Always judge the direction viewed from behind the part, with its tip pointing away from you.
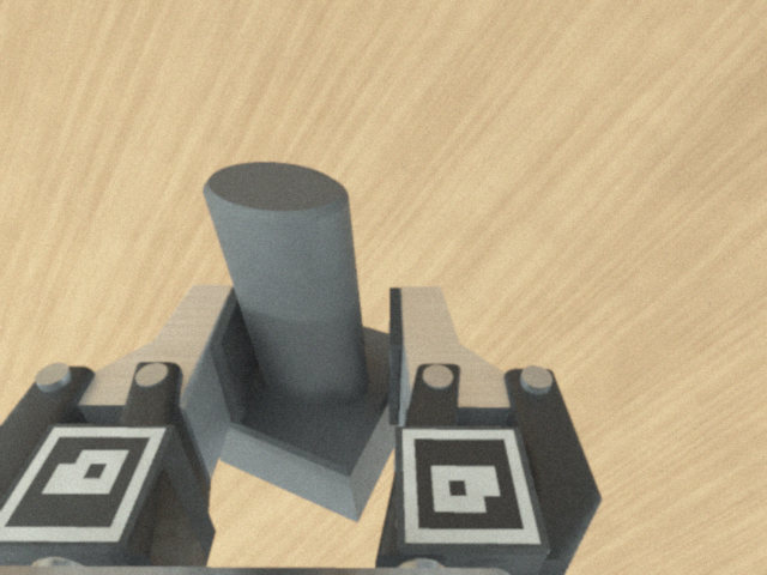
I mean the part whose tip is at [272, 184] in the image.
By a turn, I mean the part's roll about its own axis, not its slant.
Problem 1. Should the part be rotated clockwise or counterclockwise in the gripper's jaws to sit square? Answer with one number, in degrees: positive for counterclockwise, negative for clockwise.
-24.3
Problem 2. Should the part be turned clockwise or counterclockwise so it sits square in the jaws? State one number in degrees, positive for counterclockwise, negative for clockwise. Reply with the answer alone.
-24.3
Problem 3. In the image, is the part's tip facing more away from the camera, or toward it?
Toward
